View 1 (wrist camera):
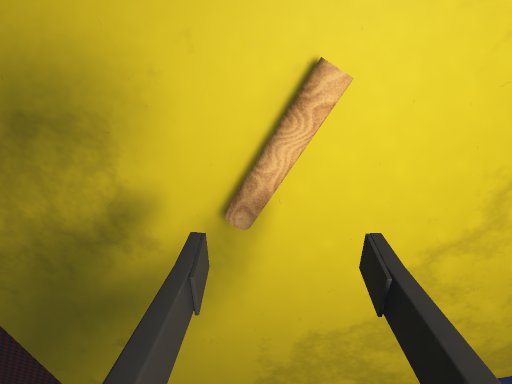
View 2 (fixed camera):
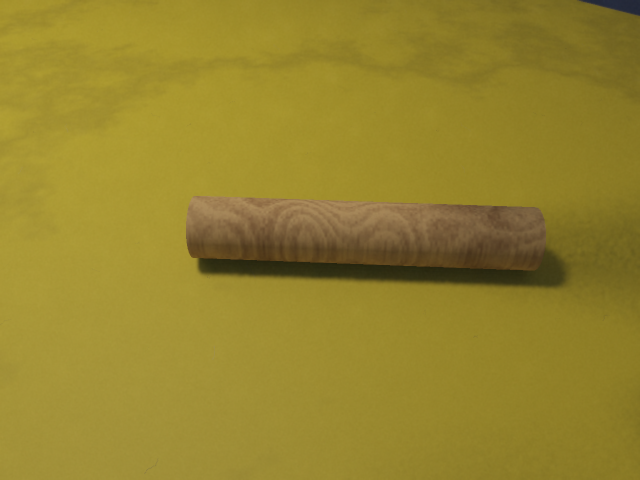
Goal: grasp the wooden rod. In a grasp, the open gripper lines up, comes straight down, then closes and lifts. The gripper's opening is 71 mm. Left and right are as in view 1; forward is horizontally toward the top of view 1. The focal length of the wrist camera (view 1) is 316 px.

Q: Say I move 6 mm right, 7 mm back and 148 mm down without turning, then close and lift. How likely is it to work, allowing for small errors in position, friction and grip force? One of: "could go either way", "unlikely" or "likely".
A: likely

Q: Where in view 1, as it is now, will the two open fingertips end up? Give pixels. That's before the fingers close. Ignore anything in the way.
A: (241, 148) and (321, 148)

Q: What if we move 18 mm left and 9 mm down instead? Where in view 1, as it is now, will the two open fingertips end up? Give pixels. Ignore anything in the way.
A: (173, 237) and (318, 238)

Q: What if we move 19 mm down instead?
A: (213, 226) and (351, 226)

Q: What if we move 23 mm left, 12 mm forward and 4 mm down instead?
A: (156, 224) and (312, 224)

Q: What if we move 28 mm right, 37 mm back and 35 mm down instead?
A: (266, 262) and (382, 262)
